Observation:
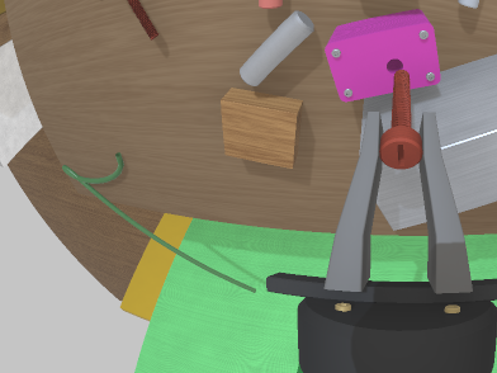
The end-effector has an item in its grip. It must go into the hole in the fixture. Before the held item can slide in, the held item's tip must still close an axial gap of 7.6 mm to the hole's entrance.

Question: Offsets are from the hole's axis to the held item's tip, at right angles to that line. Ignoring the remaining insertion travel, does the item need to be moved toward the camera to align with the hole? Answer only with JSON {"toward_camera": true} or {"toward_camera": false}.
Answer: {"toward_camera": true}

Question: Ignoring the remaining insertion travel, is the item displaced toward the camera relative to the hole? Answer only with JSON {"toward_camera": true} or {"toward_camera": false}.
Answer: {"toward_camera": false}

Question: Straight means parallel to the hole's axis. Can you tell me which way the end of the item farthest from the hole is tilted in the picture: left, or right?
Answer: Left

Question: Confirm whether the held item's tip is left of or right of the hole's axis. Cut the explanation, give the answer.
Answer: Right

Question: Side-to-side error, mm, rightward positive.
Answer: 2.7 mm

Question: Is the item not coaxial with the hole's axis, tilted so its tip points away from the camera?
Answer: No

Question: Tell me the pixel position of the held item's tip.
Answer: x=401, y=76

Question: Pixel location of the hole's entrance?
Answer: x=394, y=66

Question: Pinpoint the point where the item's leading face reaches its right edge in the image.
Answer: x=409, y=75

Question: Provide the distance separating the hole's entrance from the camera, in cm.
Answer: 15.5 cm

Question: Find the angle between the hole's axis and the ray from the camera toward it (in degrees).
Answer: 22 degrees

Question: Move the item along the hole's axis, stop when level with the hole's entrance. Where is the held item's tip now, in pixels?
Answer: x=400, y=70

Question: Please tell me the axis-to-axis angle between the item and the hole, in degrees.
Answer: 7 degrees
